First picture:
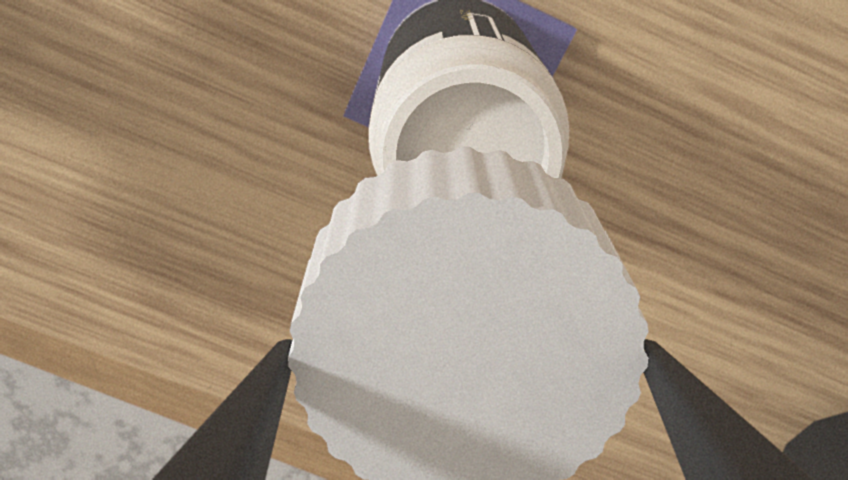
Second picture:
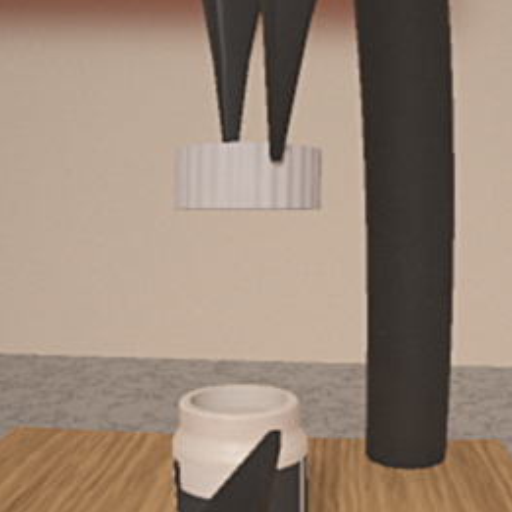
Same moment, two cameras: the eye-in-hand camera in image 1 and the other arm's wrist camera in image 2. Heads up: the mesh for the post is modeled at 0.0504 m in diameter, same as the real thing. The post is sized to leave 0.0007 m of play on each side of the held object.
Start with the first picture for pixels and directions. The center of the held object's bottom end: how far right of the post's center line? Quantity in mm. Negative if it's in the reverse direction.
-6.3
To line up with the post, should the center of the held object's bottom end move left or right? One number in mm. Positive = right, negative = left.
6.3
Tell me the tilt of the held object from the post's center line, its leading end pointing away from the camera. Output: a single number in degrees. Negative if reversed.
0
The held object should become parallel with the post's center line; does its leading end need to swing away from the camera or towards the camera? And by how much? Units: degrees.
0°
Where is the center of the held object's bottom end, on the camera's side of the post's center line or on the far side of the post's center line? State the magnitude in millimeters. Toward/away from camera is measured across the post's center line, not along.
far side, 1.1 mm
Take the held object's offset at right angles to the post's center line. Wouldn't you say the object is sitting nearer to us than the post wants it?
No
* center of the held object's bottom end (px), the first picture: (461,296)
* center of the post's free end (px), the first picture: (472,158)
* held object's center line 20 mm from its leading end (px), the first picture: (467,351)
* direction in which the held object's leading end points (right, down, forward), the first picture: [-0.01, -0.39, 0.92]
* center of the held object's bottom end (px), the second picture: (247,209)
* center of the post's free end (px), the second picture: (238,398)
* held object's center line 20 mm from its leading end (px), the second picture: (248,158)
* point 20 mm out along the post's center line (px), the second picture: (238,351)
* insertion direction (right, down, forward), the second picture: [-0.03, 0.98, 0.20]
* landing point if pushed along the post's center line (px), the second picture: (247,402)
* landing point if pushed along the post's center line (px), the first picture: (449,165)
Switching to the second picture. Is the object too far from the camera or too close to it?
Too close to the camera, by 5.3 mm.
